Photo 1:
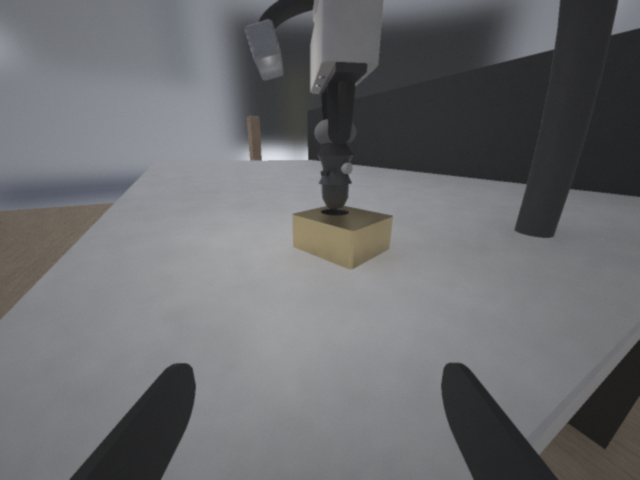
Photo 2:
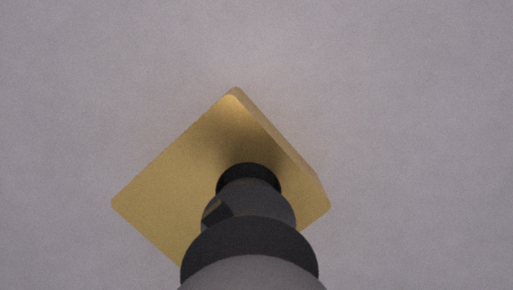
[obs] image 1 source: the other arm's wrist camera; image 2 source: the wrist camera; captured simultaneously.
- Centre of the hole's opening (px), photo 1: (334, 211)
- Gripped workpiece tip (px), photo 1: (335, 206)
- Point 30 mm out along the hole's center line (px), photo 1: (335, 184)
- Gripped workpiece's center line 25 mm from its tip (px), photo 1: (335, 183)
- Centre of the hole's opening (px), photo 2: (248, 193)
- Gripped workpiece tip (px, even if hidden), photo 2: (247, 198)
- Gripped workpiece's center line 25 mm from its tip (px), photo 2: (248, 227)
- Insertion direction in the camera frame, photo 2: [0.01, -0.28, 0.96]
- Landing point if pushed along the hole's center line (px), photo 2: (248, 193)
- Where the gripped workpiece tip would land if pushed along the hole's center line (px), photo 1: (334, 211)
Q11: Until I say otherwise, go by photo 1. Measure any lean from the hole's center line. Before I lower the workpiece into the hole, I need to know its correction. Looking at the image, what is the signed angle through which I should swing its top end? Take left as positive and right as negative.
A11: -2°
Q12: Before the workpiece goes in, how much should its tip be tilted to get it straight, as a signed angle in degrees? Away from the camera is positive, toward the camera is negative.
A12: +3°
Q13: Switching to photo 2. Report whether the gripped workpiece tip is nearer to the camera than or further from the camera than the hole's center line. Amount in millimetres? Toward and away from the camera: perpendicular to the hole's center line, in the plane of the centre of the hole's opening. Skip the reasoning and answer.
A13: 0.1 mm further
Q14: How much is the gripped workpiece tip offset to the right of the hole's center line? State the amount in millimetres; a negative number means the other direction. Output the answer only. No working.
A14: 0.0
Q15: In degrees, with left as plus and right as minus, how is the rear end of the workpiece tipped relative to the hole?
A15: -3°
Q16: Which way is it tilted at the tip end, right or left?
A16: left
